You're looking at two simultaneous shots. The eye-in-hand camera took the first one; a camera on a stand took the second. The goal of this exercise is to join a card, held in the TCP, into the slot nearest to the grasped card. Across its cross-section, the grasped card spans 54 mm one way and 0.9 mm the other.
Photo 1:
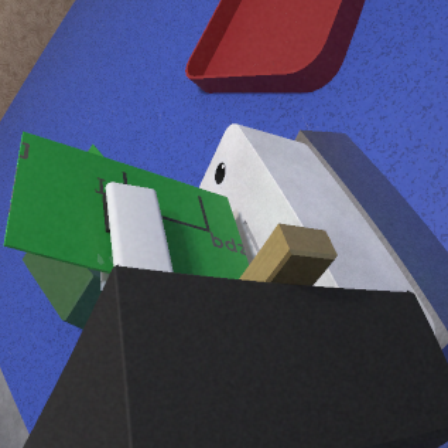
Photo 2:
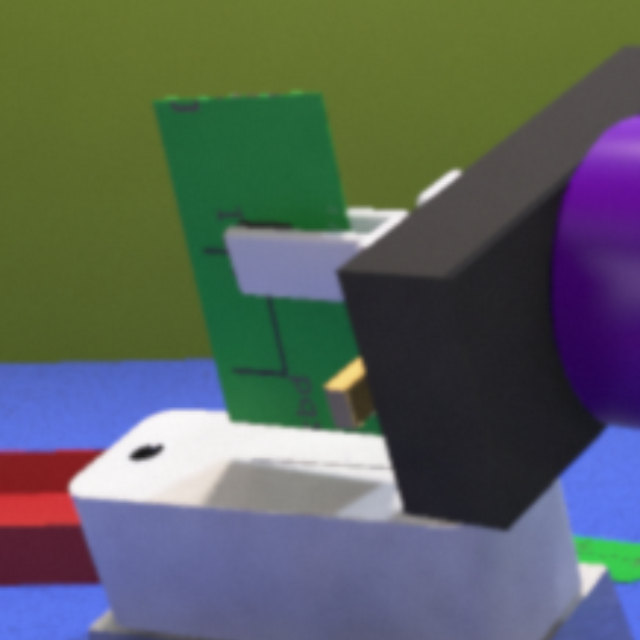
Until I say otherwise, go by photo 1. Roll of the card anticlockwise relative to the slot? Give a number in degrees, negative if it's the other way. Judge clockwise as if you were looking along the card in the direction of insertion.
-6
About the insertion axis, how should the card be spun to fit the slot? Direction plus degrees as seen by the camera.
CCW 6°
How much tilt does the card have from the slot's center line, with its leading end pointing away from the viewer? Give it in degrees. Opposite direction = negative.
3
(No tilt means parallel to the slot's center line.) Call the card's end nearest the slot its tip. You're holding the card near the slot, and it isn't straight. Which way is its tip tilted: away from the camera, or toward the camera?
away
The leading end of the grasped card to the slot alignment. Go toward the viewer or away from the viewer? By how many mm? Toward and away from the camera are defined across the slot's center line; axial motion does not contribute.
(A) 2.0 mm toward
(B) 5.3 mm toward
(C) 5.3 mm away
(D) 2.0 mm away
B
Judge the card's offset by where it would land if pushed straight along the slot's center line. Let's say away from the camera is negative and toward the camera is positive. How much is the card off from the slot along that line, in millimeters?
-5.3 mm
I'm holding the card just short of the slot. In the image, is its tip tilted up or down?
Down
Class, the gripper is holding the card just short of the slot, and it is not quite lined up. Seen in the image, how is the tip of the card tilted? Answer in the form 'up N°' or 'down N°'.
down 5°
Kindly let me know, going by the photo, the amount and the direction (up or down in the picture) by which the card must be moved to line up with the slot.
Down, 6.4 mm
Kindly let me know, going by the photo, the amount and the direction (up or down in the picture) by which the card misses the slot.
Up, 6.4 mm
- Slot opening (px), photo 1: [266, 268]
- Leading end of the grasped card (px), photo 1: [243, 247]
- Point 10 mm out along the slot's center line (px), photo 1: [244, 265]
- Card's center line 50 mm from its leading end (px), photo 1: [120, 212]
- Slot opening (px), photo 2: [340, 465]
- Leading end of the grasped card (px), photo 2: [309, 430]
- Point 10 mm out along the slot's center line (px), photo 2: [331, 430]
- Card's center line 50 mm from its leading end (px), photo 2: [266, 240]
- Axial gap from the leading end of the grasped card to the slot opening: 8.6 mm
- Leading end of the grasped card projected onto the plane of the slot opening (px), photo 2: [317, 459]
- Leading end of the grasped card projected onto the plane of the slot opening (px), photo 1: [261, 250]
